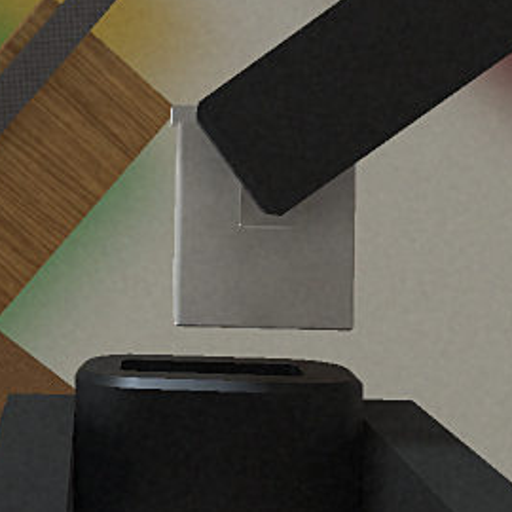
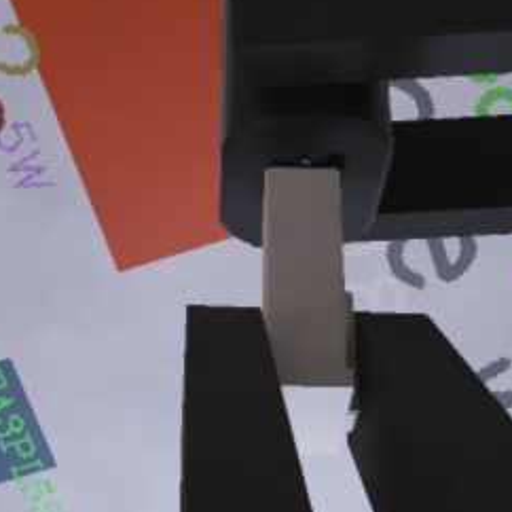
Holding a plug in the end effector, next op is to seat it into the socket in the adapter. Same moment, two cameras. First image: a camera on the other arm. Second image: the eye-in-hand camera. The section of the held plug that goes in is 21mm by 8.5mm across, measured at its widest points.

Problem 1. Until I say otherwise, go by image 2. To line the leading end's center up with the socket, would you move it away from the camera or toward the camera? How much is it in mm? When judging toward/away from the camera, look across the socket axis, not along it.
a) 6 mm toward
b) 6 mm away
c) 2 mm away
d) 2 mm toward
b
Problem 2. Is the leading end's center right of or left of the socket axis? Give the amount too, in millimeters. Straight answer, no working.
left, 1 mm
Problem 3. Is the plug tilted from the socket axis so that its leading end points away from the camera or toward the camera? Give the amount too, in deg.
0°
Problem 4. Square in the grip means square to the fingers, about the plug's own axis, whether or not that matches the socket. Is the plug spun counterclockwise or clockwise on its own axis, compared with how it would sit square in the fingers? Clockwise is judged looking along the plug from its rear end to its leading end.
counterclockwise
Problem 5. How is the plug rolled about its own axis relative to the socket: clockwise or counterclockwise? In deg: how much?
counterclockwise, 2°
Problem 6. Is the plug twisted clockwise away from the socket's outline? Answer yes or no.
No
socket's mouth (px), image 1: (210, 367)
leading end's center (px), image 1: (260, 324)
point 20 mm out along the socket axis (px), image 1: (213, 201)
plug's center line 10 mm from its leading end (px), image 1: (261, 242)
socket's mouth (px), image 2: (302, 195)
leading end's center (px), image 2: (298, 209)
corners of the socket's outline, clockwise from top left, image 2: (271, 151), (347, 153), (329, 234), (262, 233)
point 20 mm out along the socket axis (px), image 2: (306, 344)
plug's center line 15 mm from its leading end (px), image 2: (301, 326)
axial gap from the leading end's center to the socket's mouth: 5 mm
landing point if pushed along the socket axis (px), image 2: (297, 172)
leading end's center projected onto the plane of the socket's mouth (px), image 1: (259, 367)
